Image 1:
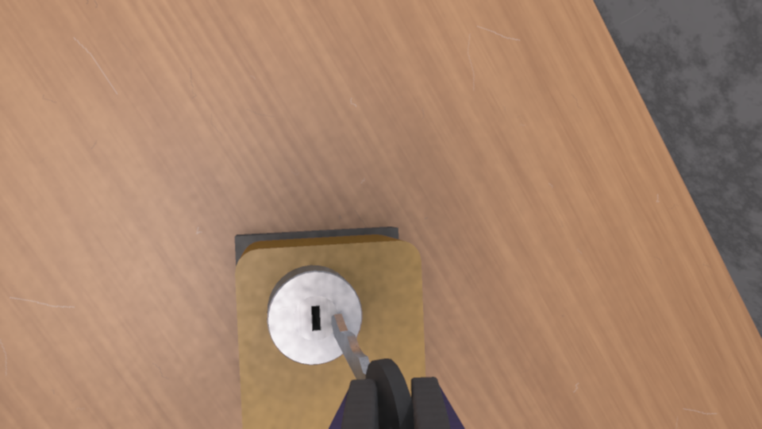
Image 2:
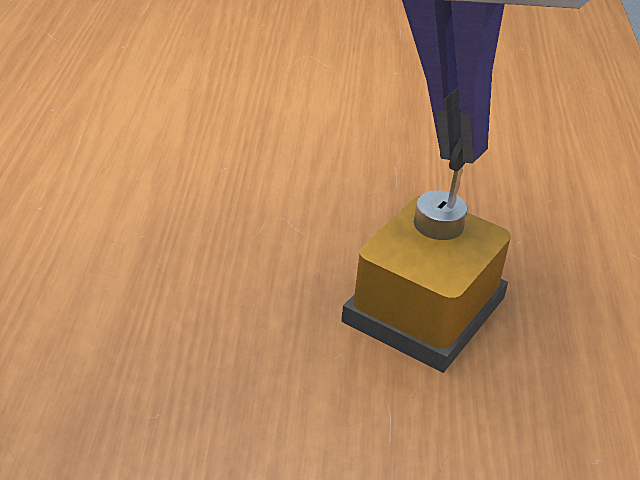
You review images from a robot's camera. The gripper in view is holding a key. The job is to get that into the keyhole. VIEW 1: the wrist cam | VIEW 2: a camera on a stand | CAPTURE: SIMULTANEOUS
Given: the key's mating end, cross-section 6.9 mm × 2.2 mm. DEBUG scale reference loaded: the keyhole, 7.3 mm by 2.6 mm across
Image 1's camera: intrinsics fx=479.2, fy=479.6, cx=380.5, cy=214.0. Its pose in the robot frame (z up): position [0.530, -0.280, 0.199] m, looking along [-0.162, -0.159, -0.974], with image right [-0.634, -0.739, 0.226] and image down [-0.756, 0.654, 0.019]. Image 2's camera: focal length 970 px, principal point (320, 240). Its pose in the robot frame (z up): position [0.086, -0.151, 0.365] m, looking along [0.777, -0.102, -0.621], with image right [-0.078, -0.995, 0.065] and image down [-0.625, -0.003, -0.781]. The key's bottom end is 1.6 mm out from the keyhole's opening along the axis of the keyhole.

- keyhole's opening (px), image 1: (315, 318)
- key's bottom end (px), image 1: (335, 319)
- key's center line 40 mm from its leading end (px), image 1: (381, 402)
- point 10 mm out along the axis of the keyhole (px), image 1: (319, 326)
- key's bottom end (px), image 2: (450, 206)
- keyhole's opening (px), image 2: (442, 204)
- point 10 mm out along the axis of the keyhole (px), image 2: (445, 189)
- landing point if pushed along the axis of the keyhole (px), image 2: (450, 209)
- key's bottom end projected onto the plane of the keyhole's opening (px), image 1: (334, 318)
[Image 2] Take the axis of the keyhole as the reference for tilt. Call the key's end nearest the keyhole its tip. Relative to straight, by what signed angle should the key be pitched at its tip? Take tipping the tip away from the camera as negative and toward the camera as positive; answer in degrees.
+14°
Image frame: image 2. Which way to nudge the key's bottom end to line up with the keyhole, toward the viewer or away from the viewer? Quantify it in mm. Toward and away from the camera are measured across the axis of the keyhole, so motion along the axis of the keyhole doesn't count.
away, 2.5 mm
